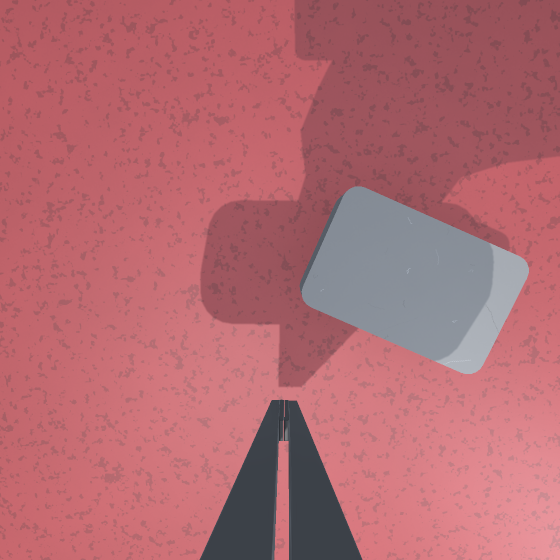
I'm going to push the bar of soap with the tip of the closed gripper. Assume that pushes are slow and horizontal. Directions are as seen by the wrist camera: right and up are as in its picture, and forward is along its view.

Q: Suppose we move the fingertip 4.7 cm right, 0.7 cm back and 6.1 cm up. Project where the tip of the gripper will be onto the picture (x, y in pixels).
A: (392, 273)

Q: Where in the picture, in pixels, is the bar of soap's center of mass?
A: (404, 279)

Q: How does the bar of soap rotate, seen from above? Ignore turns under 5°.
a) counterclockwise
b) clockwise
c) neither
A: b

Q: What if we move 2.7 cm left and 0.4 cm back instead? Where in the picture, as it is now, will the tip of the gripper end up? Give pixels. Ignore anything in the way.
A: (222, 412)

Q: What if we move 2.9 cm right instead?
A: (347, 408)

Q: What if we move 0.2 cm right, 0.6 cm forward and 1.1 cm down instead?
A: (289, 428)

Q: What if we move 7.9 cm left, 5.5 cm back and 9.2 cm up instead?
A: (24, 169)
